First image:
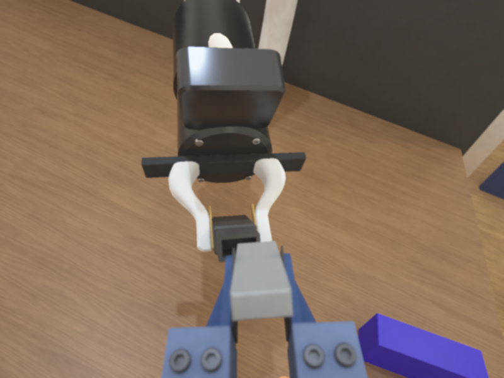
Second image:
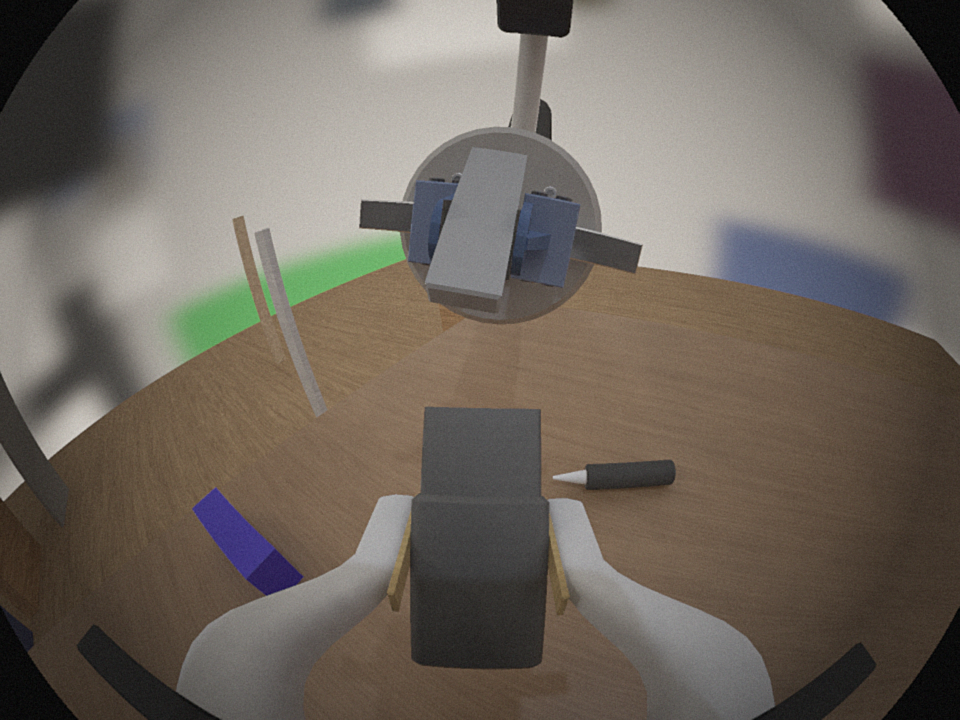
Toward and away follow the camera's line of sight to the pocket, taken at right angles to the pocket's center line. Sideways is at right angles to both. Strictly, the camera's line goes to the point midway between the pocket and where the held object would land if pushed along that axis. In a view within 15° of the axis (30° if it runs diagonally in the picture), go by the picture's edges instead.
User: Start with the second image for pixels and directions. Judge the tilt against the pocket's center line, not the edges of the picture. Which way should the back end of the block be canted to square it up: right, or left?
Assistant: It should be canted left.
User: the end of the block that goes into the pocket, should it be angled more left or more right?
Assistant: right
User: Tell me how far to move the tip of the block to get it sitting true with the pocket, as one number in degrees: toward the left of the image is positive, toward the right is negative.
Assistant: -9.5°
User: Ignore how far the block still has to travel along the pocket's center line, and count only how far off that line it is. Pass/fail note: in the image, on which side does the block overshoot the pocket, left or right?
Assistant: Left
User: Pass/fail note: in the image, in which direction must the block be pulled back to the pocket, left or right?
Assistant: Right
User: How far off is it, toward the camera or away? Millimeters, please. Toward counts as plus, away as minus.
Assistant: +4.0 mm
